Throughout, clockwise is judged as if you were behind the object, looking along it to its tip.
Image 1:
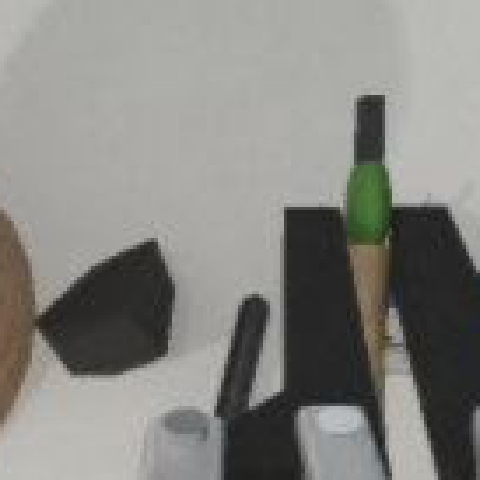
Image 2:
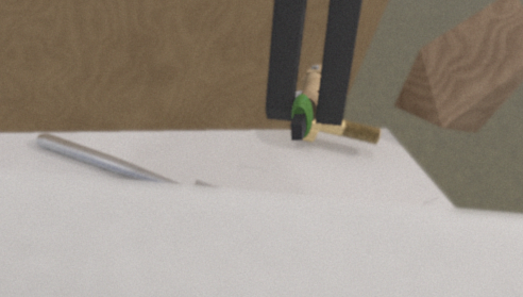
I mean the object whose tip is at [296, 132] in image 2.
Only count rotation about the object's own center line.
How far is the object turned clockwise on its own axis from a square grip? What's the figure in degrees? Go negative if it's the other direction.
8.7
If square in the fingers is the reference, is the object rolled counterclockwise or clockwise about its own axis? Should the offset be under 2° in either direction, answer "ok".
Clockwise
